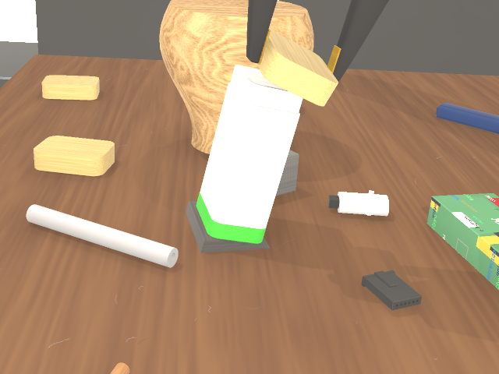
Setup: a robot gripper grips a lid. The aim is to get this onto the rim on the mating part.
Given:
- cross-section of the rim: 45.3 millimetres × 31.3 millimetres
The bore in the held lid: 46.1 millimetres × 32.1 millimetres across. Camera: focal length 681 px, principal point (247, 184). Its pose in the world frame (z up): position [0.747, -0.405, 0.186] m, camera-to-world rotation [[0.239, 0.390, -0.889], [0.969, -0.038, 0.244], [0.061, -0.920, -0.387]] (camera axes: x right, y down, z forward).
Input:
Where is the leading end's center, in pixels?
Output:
(286, 77)

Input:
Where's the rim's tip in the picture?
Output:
(268, 79)

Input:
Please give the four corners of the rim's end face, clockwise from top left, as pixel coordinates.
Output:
(233, 63), (282, 74), (306, 95), (252, 83)

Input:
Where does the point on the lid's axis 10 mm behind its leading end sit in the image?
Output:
(296, 61)

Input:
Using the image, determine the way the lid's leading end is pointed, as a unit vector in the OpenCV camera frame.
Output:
[-0.48, 0.80, 0.36]

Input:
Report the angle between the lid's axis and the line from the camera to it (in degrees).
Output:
78°

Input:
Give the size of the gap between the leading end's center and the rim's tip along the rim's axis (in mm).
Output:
7.3 mm

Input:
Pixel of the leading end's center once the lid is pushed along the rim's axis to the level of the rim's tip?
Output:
(283, 90)

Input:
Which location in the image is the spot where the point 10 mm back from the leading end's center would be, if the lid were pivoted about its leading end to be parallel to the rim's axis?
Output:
(292, 59)

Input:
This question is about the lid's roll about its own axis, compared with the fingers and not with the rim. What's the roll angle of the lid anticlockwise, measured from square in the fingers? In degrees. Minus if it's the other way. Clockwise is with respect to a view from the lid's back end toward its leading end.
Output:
-5

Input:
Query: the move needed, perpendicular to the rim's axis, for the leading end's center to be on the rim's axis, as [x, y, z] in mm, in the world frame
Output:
[-23.6, -1.5, 0.3]

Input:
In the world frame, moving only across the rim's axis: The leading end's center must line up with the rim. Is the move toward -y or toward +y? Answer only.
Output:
-y

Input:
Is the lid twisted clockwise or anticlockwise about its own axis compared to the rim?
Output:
Clockwise

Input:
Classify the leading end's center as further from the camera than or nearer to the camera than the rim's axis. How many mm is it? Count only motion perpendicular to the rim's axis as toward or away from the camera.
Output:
Unclear from this view: somewhere between 31.0 mm nearer and 17.0 mm nearer. I'd look again from closer, or from another side.

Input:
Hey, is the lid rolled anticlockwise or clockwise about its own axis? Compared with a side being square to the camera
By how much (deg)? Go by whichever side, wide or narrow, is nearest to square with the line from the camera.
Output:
Anticlockwise, 19°

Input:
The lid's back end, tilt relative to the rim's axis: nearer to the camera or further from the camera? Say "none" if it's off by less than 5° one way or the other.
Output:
none

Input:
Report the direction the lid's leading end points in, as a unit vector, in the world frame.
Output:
[-0.13, -0.40, -0.91]
